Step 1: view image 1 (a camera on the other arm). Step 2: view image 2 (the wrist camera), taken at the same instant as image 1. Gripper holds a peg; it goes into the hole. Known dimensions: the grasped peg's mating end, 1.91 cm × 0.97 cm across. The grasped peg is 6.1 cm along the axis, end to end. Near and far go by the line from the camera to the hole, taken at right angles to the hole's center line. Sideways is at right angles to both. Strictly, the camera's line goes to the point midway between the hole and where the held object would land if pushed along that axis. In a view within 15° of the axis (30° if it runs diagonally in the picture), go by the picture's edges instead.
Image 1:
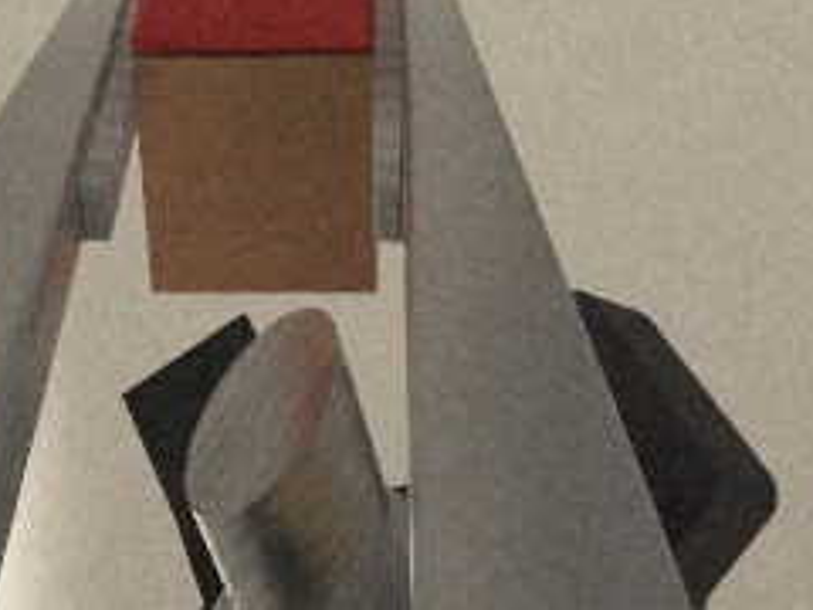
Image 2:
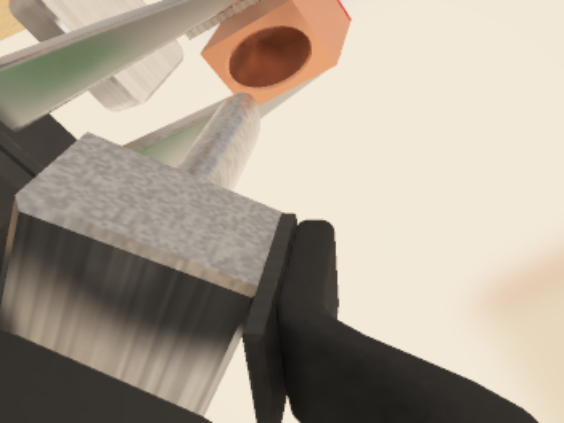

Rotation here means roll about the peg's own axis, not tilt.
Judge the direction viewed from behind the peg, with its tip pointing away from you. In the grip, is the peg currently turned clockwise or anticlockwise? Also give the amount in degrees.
clockwise, 26°
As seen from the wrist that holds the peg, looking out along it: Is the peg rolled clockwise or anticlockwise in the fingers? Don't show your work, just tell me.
clockwise
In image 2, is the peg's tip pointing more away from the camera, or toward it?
away
